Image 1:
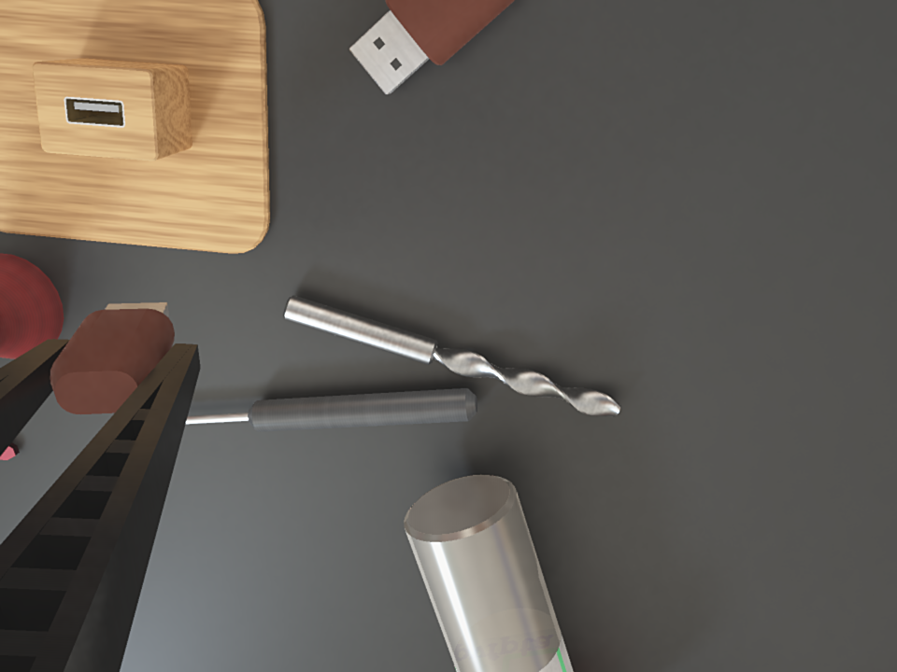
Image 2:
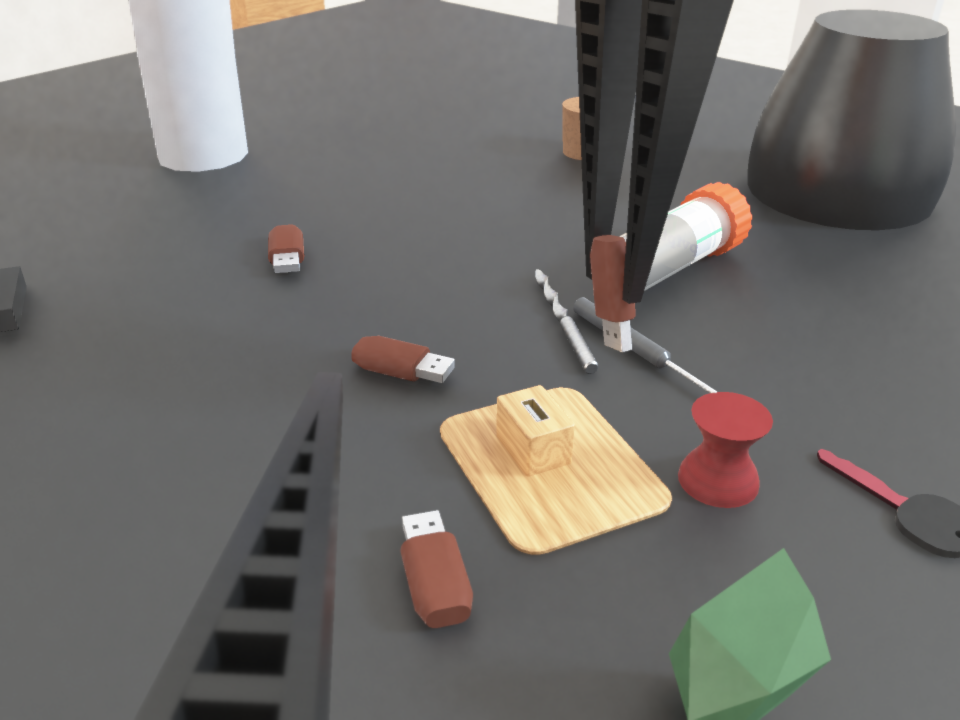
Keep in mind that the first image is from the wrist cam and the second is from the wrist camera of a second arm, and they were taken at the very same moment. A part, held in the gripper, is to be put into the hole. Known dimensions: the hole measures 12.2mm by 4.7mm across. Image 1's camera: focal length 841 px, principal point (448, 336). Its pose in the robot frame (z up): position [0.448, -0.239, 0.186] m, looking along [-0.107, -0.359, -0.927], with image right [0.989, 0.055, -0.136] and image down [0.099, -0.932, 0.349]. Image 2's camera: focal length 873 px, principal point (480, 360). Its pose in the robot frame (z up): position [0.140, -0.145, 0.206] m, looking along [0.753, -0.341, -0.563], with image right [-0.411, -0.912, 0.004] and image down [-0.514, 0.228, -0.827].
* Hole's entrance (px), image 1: (94, 112)
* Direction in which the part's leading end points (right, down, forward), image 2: [0.13, 0.94, 0.32]
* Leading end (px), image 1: (139, 312)

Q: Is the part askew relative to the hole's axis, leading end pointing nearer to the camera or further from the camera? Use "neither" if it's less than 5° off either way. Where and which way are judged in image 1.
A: Further

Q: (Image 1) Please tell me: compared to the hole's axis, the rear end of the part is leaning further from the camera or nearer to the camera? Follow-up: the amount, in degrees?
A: Nearer, 16°
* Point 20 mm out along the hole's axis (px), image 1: (37, 123)
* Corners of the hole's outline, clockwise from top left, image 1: (65, 98), (122, 102), (123, 126), (68, 121)
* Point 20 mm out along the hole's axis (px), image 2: (537, 362)

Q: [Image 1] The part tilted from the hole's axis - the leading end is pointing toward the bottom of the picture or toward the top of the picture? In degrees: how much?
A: Up, 7°

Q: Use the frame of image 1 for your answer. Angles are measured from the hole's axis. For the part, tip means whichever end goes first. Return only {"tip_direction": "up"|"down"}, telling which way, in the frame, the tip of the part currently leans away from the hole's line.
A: {"tip_direction": "up"}
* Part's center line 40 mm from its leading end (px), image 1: (98, 390)
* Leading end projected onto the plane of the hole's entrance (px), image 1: (158, 299)
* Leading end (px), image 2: (618, 347)
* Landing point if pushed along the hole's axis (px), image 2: (615, 367)
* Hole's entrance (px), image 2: (535, 410)
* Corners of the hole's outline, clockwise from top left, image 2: (521, 402), (533, 398), (549, 418), (537, 421)

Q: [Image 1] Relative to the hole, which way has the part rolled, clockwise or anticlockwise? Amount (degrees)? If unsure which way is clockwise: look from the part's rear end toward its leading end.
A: Anticlockwise, 1°

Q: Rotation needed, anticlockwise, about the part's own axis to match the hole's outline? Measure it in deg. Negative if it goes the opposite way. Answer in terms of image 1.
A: -1
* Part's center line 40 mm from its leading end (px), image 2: (608, 240)
